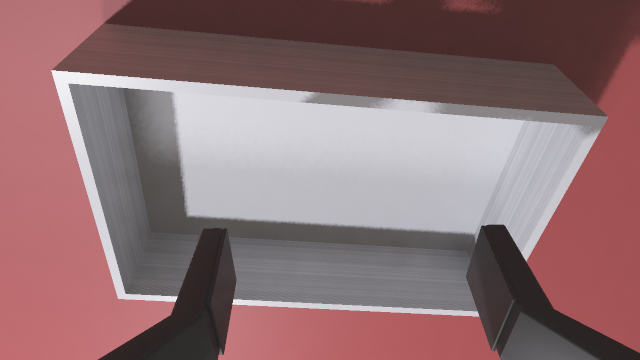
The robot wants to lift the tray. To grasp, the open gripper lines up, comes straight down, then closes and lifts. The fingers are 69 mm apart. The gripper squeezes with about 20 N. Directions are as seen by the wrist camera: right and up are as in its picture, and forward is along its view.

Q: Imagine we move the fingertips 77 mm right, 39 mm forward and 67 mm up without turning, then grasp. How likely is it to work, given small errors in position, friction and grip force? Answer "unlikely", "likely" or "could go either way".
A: unlikely

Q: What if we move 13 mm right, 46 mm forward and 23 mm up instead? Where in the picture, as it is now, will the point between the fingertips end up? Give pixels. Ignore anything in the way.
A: [376, 174]

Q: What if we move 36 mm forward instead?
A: [345, 237]

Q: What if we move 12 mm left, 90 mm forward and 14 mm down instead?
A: [314, 251]

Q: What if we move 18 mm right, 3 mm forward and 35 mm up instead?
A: [413, 132]

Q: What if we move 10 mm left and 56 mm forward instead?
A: [319, 231]

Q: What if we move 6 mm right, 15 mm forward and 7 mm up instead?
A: [367, 223]

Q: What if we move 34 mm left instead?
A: [235, 253]

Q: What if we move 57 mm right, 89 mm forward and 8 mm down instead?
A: [456, 240]
